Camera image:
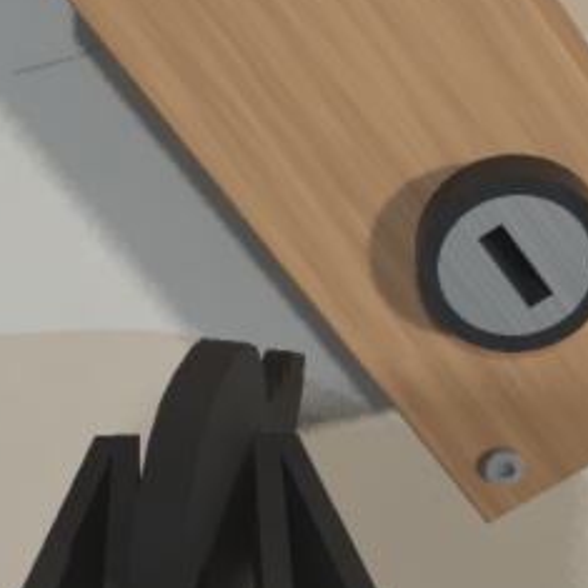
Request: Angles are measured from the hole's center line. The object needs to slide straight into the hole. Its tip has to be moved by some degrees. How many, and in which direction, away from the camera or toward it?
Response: 7 degrees, toward the camera.

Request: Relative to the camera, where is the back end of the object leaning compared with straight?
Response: Toward the camera

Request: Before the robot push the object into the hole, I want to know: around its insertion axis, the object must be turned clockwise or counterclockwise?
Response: Counterclockwise

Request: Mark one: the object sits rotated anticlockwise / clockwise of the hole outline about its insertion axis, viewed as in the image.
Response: clockwise

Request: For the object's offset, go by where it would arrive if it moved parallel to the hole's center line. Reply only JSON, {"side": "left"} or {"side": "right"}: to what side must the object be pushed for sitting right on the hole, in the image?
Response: {"side": "right"}

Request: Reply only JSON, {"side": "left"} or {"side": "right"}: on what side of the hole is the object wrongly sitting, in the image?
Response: {"side": "left"}

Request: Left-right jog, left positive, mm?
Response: -20.6 mm

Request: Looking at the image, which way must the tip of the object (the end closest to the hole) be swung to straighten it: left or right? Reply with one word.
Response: left

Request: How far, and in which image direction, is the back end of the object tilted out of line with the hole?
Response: 9° to the left

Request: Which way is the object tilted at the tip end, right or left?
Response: Right
